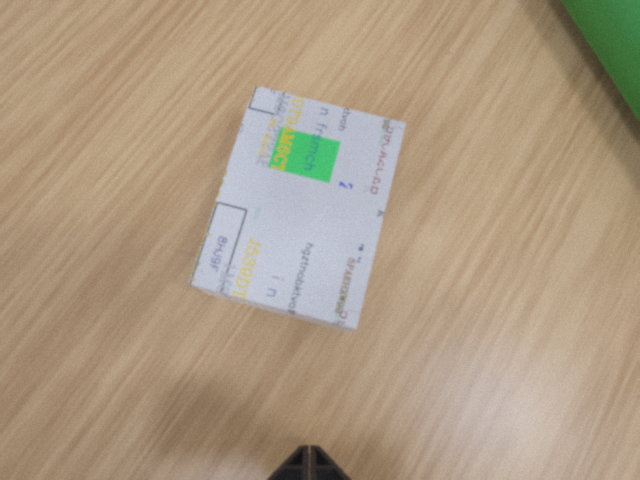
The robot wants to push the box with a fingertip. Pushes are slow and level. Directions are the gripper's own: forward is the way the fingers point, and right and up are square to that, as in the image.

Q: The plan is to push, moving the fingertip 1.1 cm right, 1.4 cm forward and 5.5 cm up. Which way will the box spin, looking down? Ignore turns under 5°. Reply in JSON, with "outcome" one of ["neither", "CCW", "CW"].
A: {"outcome": "CCW"}
